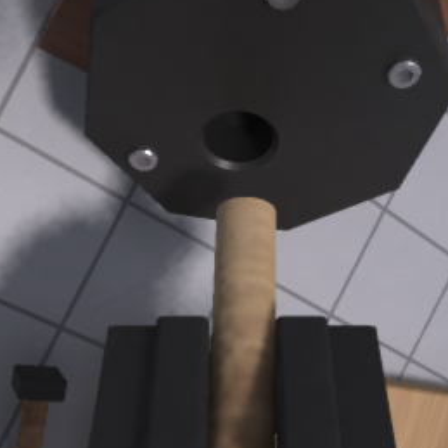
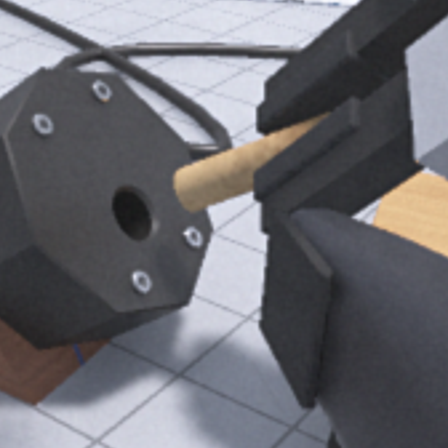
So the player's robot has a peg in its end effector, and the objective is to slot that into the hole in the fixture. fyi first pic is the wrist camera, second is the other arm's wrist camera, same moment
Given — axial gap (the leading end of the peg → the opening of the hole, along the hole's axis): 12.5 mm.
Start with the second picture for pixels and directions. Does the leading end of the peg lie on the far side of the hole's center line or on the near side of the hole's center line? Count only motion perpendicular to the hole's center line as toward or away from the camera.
far side
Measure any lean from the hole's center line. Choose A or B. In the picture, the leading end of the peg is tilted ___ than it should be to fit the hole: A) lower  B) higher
B
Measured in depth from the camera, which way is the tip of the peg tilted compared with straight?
Toward the camera
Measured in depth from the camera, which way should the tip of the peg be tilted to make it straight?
Away from the camera
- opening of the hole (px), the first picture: [238, 142]
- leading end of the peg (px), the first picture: [246, 213]
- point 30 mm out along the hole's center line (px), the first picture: [235, 302]
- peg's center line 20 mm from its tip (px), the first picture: [243, 337]
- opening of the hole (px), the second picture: [135, 213]
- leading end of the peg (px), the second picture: [187, 190]
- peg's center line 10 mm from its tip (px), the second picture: [229, 175]
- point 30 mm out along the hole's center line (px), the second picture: [244, 154]
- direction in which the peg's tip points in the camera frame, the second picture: [-0.69, 0.28, 0.66]
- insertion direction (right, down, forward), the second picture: [-0.57, 0.37, 0.73]
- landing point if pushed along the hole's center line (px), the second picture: [144, 213]
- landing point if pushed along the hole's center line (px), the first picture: [246, 152]
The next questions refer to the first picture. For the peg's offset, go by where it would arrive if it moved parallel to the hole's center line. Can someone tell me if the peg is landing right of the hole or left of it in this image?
It's landing right of it.
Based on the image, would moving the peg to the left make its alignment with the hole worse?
No
